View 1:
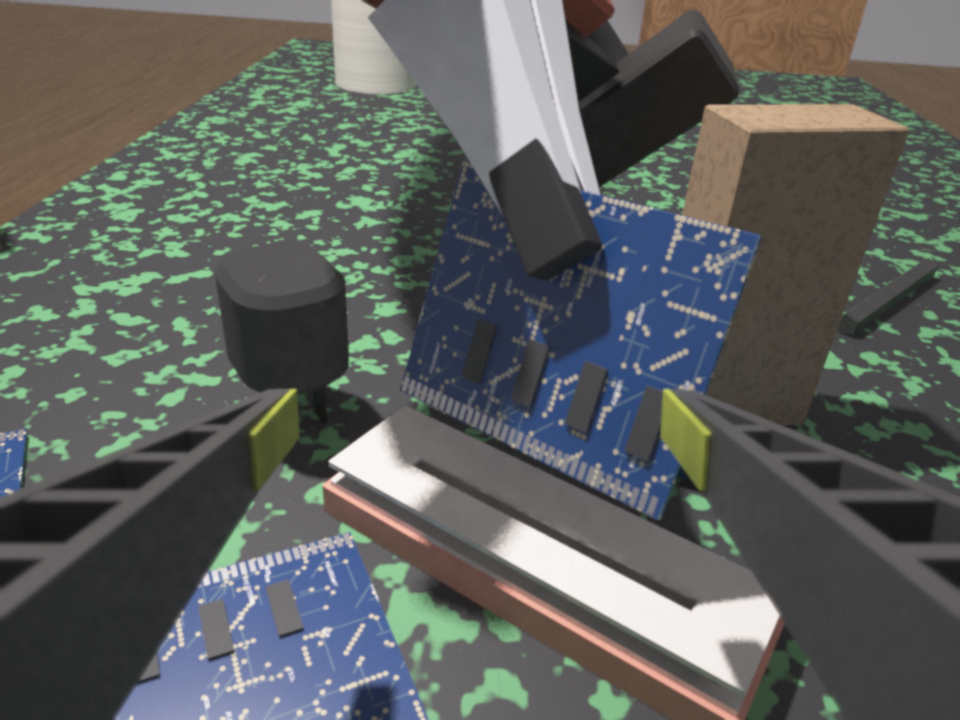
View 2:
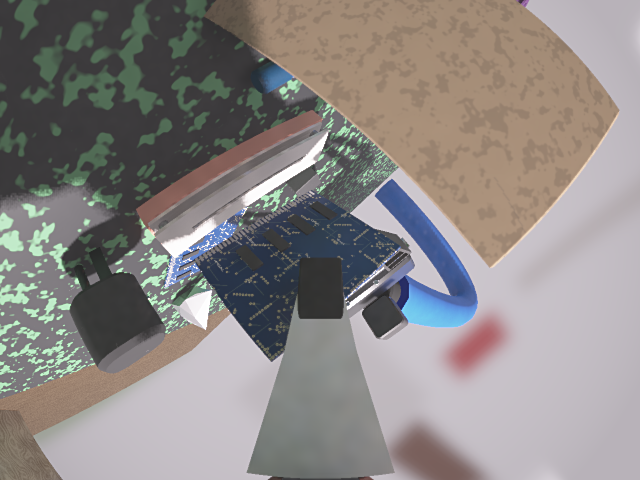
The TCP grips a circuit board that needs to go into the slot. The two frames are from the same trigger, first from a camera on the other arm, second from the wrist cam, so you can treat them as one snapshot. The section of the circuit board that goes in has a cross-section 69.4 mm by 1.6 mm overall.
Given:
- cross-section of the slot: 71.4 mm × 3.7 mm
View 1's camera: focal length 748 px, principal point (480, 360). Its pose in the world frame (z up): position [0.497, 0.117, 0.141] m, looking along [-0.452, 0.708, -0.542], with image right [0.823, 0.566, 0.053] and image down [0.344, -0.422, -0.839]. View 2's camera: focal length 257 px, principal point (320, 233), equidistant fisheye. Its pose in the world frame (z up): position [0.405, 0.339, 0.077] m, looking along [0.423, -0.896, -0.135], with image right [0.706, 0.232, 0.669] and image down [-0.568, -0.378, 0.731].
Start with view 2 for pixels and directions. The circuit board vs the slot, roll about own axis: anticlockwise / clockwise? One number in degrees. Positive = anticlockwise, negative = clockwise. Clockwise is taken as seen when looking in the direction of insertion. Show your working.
Across its leading end, its midline runs from (196, 258) to (309, 191)
Matched to the slot, that would run from (199, 263) to (309, 186)
So it's rolled about 6° clockwise
Answer: -6
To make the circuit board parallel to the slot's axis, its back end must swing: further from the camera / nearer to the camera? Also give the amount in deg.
Further, 24°
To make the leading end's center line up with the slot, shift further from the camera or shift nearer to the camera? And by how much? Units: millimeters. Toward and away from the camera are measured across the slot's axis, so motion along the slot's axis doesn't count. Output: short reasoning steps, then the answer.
View 2: leading end at (257, 221), slot at (252, 189)
View 1: leading end at (515, 447), slot at (542, 524)
Let g be the gap along the axis, d the offset away from view 2's camera, and s the offset to the right in view 2
s ≈ -8.5 mm
In view 2 it looks 12.9 mm out along the axis: 0.91 g + 0.42 d + 0.02 s = 12.9
In view 1 it looks 15.2 mm out along the axis: 0.71 g - 0.7 d - 0.08 s = 15.2
Solving: g = 16.3 mm, d = -4.2 mm
Answer: Further, 4.2 mm
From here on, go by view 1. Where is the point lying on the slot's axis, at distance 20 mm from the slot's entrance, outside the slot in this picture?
(551, 454)
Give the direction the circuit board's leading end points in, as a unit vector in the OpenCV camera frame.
[-0.28, 0.94, 0.19]
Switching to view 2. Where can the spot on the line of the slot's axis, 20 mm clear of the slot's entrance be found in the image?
(277, 217)
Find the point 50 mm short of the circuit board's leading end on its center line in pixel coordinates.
(334, 288)
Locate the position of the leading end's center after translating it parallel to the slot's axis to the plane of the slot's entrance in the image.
(237, 197)
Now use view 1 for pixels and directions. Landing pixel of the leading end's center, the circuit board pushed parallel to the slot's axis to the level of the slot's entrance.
(510, 503)
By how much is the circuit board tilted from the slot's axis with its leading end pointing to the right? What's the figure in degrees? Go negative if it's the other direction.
-10
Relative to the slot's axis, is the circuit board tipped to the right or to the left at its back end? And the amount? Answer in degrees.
Right, 10°
